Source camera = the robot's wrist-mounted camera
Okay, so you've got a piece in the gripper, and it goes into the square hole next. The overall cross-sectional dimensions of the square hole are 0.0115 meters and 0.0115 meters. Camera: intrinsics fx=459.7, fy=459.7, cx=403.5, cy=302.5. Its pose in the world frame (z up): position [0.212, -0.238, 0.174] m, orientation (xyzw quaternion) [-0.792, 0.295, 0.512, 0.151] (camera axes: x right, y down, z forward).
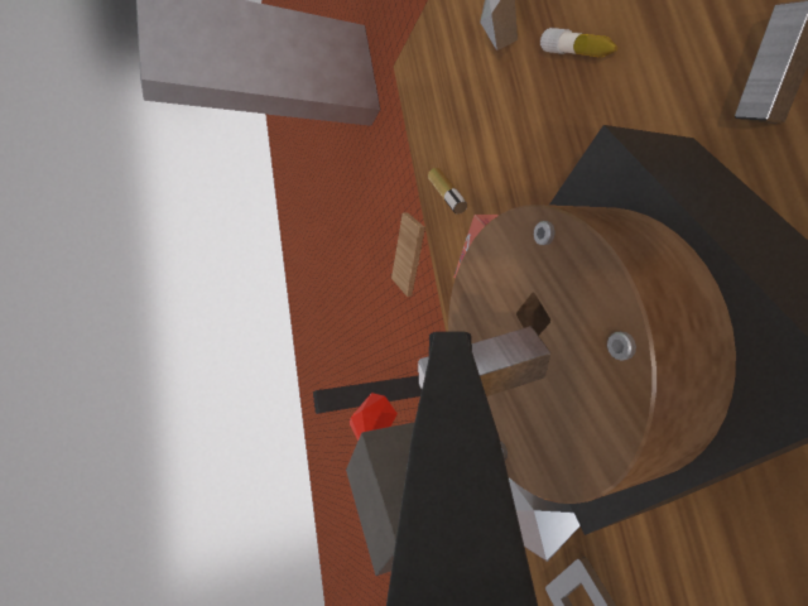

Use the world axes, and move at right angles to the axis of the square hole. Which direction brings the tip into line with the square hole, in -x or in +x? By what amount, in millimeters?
7.8 mm -x

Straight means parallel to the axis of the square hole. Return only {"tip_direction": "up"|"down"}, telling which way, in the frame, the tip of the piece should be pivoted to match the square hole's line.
{"tip_direction": "down"}

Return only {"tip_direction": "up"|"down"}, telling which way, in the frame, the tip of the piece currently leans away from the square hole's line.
{"tip_direction": "up"}

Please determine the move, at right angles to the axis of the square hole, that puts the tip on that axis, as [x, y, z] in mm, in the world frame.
[-7.8, 16.0, 0.0]

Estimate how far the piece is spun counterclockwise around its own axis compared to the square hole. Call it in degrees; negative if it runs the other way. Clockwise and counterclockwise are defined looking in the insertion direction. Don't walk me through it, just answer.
+12

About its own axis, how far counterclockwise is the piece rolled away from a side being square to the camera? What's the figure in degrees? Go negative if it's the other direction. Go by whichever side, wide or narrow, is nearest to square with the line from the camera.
+35

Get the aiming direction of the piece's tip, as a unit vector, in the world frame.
[0.31, 0.01, -0.95]

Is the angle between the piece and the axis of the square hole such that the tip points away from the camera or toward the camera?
Toward

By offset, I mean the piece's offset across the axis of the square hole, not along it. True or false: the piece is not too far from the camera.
True

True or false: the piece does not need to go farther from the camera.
False
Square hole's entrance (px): (532, 317)
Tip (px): (539, 351)
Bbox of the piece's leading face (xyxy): [528, 327, 551, 375]
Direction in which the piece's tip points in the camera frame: [0.95, -0.26, 0.19]
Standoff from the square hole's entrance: 12.4 mm
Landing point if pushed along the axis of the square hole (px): (574, 346)
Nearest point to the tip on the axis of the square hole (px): (499, 320)
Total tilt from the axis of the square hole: 18 deg
